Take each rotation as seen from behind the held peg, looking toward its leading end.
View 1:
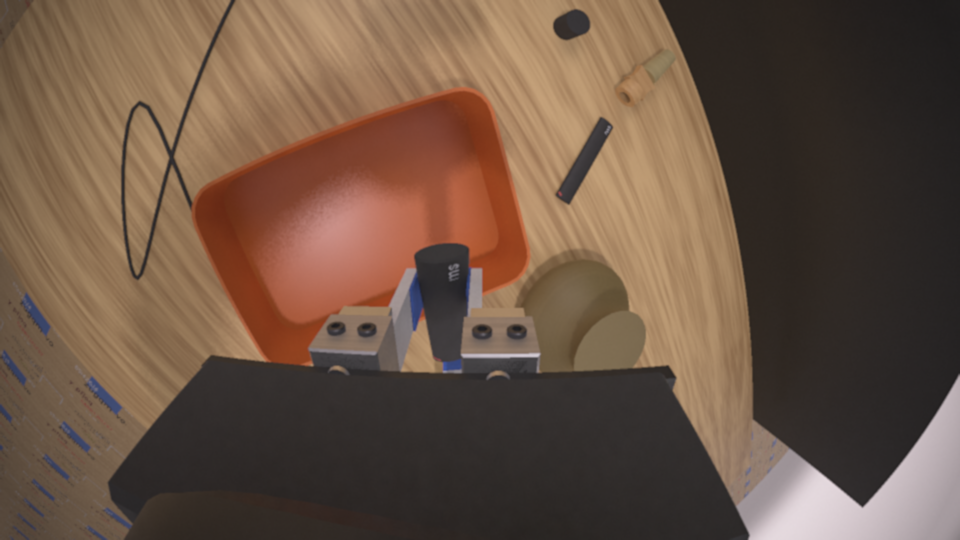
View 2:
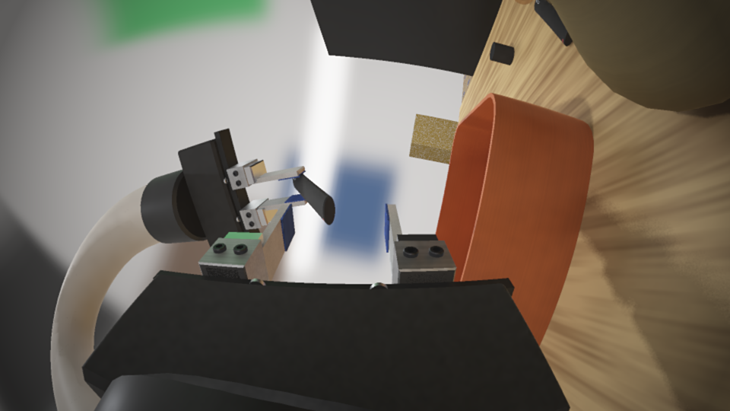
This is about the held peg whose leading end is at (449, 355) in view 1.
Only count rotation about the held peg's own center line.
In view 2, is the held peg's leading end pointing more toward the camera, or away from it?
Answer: toward

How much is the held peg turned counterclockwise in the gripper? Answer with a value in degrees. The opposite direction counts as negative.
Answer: 11.5

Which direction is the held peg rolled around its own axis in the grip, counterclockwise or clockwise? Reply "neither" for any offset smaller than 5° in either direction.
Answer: counterclockwise
